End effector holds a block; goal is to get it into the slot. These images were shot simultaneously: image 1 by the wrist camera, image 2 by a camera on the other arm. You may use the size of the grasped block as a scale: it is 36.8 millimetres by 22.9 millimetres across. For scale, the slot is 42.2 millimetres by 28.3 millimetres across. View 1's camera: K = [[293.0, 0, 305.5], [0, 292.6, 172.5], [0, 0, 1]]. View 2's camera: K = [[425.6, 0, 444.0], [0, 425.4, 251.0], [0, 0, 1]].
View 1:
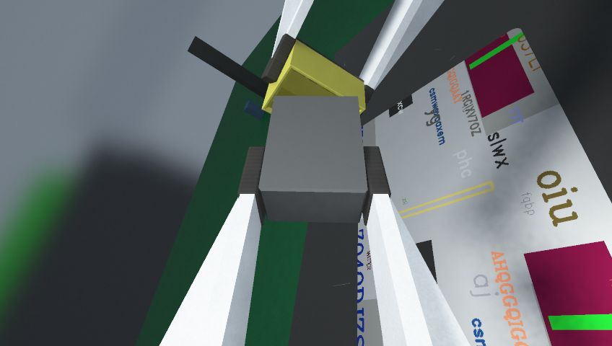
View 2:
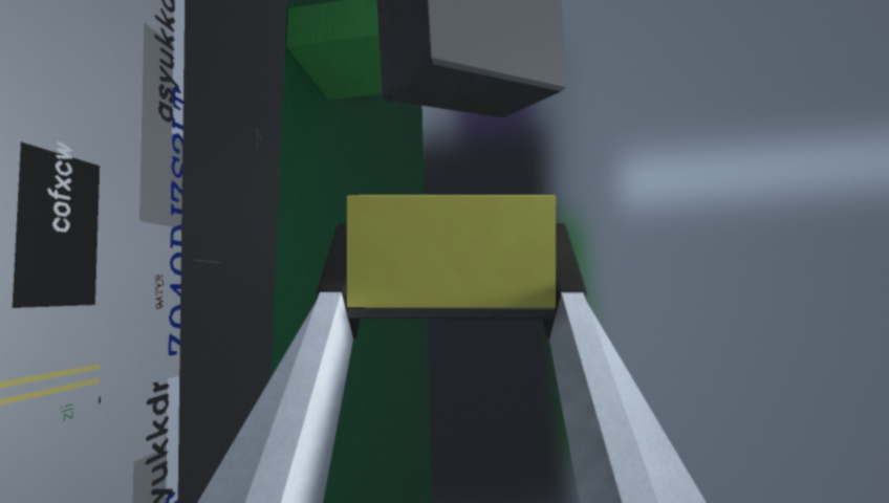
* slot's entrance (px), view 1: (312, 109)
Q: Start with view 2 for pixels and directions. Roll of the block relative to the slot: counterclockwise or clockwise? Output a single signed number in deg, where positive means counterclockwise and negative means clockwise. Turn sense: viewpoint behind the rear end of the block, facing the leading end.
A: 33
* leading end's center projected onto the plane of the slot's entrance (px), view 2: (474, 195)
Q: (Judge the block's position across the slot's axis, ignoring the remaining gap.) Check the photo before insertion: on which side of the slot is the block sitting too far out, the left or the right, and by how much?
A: The right, 6.0 mm
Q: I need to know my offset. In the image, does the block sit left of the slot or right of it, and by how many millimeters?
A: Right of it, 6.0 mm
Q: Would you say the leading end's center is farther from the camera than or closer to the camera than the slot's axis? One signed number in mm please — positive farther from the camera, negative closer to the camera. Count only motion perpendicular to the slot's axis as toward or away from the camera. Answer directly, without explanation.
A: -14.9
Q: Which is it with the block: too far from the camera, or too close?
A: Too close to the camera, 14.9 mm.
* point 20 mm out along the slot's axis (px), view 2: (451, 129)
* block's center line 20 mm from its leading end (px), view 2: (469, 10)
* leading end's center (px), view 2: (474, 95)
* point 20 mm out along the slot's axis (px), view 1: (309, 133)
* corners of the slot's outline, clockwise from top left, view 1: (292, 71), (358, 110), (328, 140), (268, 108)
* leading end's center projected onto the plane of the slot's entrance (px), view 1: (319, 85)
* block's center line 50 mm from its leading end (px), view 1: (312, 205)
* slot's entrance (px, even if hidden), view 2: (451, 202)
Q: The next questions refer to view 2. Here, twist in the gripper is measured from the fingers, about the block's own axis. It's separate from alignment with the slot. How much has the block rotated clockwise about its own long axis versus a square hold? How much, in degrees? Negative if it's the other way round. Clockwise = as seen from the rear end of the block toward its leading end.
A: 0
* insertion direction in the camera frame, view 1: [0.09, -0.77, 0.63]
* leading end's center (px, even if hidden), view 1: (315, 114)
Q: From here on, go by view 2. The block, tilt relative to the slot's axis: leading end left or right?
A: right
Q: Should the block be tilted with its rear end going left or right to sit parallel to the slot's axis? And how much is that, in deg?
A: right, 3°
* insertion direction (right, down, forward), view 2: [0.00, 1.00, 0.00]
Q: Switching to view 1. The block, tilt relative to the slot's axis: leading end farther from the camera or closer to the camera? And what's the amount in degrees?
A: closer, 1°
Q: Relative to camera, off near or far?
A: Near
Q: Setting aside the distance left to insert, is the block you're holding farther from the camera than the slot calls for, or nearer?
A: Nearer
